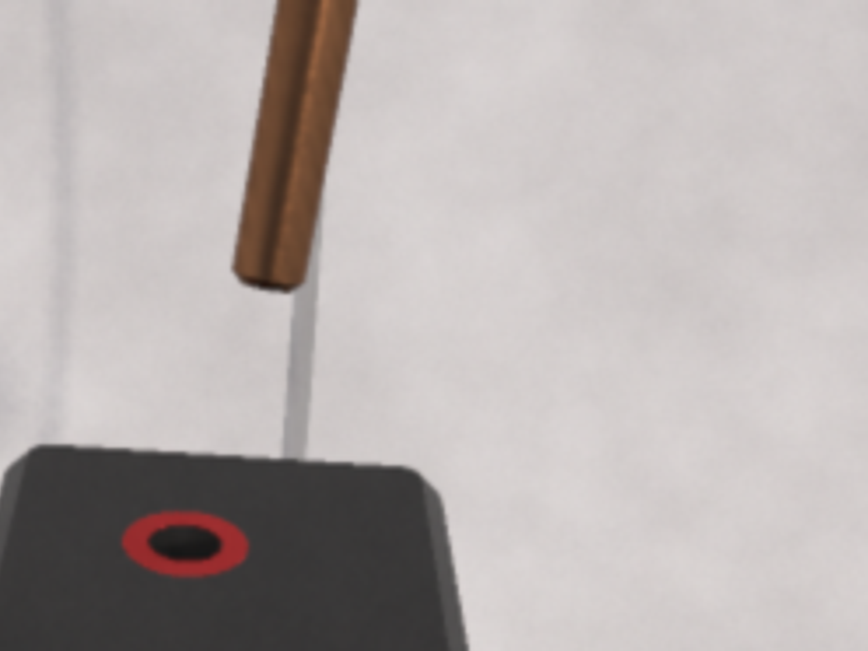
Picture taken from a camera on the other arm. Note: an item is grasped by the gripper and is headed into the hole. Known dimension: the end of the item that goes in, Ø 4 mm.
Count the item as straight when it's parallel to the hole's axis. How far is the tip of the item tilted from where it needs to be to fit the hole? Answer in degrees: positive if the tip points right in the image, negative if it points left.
-6.0°
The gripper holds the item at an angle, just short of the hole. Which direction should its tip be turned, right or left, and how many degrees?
Right, 6.0 degrees
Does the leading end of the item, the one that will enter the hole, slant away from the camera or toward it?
toward
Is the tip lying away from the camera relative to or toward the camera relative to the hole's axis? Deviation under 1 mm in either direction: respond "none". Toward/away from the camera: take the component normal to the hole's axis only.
Toward
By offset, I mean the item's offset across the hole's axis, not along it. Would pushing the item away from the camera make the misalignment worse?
No
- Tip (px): (266, 287)
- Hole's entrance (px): (185, 543)
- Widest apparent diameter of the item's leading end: 53 px
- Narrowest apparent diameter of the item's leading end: 7 px
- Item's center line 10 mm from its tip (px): (303, 79)
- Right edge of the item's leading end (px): (292, 292)
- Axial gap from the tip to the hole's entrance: 16.6 mm
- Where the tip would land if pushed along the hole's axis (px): (243, 562)
